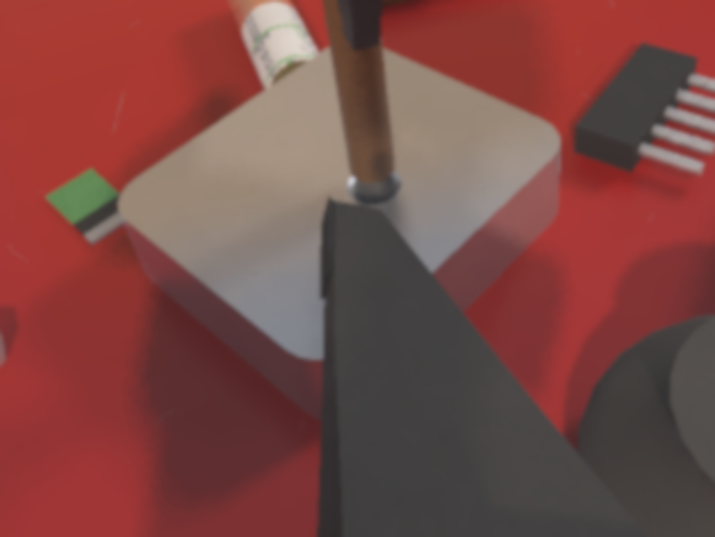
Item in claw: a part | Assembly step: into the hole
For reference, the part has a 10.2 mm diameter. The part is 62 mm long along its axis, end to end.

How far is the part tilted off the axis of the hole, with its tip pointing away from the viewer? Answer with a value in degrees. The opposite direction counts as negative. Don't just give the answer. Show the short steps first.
If it were straight, the part would be seen about 47° from end-on
It's seen about 46° from end-on
Its back end leans 47 - 46 = 1° toward the viewer, so its tip points away from the viewer
Answer: 1

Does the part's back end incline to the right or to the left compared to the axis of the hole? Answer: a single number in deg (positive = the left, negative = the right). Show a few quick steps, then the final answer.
Tip at [372, 166]
30 mm back along its center line: [357, 57]
If it were straight, that would be at [354, 55]
The difference has a component of 2.7 px to the right
At about 5.11 px/mm, that's 2.7 / 5.11 = 0.5 mm
Its back end leans asin(0.5 / 30) = 1° that way, so its tip points to the left
Answer: -1

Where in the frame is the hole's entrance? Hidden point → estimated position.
[374, 185]

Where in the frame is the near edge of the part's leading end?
[375, 183]

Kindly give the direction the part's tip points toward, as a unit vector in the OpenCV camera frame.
[0.10, 0.75, 0.65]

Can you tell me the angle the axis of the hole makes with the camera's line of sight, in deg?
46 degrees

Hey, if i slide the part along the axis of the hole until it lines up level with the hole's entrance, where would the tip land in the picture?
[375, 184]
